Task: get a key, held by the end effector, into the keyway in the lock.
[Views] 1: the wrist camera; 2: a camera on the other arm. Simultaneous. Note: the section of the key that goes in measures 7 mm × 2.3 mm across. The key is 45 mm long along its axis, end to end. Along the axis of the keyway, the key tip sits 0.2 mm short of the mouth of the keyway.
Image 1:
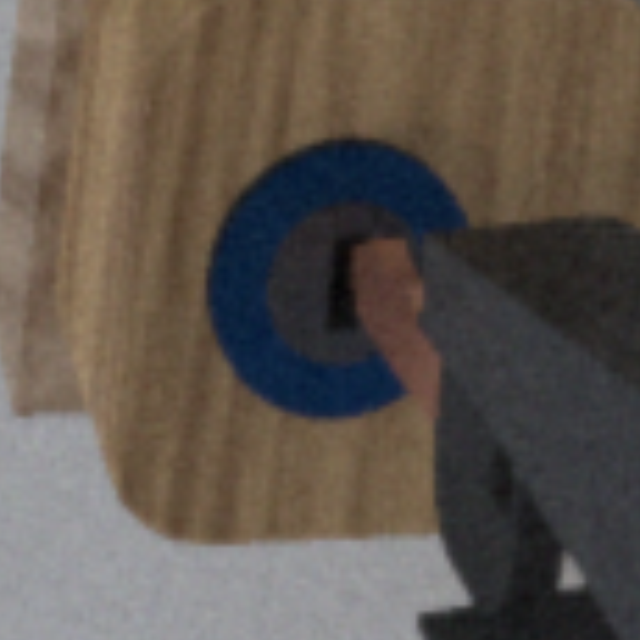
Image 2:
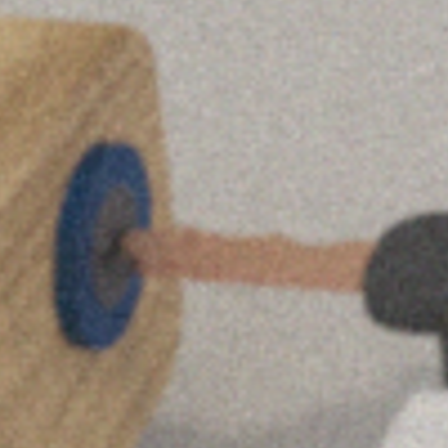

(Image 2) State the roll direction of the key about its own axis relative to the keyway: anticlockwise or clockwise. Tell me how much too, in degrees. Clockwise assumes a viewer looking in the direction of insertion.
0.0°

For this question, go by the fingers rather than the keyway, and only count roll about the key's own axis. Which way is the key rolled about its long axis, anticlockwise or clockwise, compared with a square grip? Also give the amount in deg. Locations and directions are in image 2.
6.2° clockwise

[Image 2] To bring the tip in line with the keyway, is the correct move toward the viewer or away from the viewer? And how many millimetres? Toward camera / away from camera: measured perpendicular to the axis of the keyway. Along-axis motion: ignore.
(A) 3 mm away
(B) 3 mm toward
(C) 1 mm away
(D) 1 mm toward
B

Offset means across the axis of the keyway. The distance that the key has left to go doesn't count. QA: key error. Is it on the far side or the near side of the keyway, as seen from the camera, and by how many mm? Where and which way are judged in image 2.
Far side, 3 mm
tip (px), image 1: (367, 257)
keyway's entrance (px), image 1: (346, 283)
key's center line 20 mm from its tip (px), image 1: (435, 352)
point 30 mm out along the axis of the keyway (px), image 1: (451, 436)
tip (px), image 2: (125, 247)
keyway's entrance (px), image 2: (115, 246)
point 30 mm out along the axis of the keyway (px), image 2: (396, 267)
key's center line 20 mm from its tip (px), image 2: (310, 261)
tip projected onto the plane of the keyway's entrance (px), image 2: (123, 247)
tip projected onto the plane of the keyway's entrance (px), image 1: (367, 256)

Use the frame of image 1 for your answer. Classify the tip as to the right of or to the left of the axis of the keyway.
right
